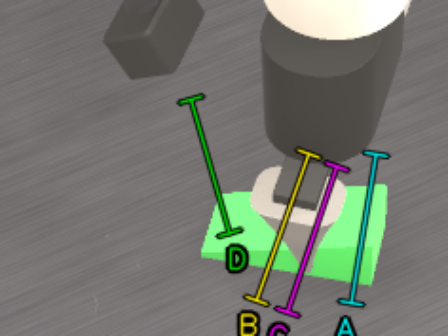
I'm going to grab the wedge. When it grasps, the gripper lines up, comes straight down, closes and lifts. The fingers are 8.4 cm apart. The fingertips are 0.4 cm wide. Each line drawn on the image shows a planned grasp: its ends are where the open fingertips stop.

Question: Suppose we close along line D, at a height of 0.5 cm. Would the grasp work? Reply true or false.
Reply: false
